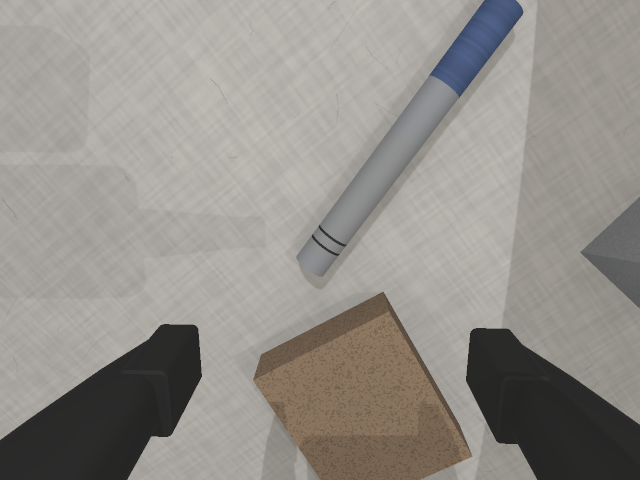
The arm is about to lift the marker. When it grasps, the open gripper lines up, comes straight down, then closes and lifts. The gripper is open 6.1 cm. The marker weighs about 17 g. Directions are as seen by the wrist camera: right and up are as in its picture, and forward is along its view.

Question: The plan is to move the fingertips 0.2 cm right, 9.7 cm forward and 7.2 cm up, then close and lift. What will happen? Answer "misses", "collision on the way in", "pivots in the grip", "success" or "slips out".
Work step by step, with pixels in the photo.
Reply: Open fingertips: (263, 137) and (400, 137)
Their height above the table: 0.9 cm
Way in: a finger hits the marker at (420, 121).
Answer: collision on the way in
